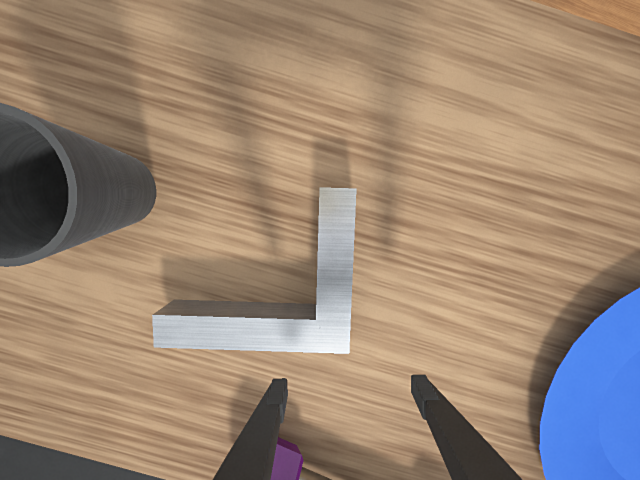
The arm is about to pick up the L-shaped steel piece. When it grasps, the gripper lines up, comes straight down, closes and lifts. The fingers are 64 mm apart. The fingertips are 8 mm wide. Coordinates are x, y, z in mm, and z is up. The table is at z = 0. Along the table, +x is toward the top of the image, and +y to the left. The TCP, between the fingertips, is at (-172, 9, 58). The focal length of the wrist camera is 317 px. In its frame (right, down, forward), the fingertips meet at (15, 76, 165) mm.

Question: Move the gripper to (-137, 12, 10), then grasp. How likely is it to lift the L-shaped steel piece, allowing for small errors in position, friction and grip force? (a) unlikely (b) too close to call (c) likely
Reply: c

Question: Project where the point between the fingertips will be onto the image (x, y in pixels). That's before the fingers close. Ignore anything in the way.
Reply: (339, 291)

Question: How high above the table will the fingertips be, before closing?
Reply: 10 mm
